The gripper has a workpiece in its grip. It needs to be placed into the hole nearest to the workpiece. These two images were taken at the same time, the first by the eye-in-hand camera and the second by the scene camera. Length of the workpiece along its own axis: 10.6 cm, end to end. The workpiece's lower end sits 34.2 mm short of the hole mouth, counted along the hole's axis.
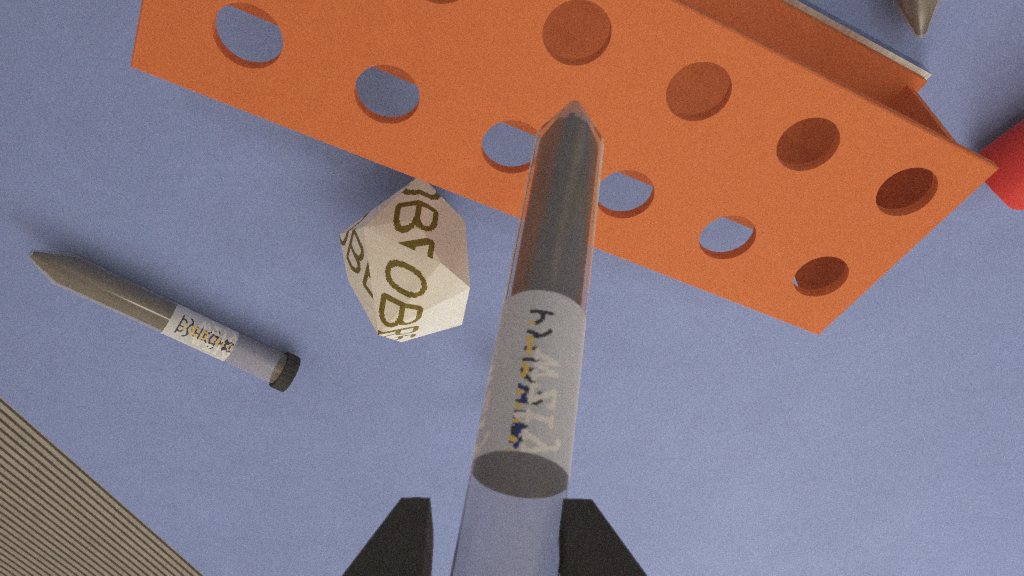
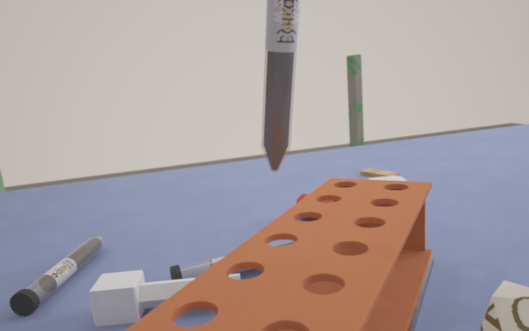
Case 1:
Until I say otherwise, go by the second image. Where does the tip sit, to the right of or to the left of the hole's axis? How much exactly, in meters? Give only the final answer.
left, 0.001 m
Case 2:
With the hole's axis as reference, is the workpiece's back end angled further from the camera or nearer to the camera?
nearer
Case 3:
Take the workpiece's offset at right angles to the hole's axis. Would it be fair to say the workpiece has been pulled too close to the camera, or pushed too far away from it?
pulled
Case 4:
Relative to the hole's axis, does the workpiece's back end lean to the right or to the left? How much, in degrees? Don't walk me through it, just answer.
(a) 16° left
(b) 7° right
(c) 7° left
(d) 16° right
b
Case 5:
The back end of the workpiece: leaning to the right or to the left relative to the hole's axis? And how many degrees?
right, 7°
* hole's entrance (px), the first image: (576, 33)
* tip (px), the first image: (574, 107)
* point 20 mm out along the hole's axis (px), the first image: (583, 75)
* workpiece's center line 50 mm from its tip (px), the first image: (545, 305)
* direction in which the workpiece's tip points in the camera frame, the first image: [0.14, -0.76, 0.64]
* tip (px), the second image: (274, 170)
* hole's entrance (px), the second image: (281, 239)
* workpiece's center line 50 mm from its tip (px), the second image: (280, 56)
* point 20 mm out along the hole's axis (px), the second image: (277, 199)
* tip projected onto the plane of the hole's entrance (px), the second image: (280, 241)
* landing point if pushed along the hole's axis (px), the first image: (565, 31)
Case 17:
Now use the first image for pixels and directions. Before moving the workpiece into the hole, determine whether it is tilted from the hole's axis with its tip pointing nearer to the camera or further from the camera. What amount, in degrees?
nearer, 6°
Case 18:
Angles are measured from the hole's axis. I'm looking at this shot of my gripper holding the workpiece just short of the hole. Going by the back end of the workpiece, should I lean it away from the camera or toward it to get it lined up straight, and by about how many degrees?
Toward the camera, 6°
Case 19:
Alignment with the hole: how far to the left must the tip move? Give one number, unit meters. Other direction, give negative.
-0.003
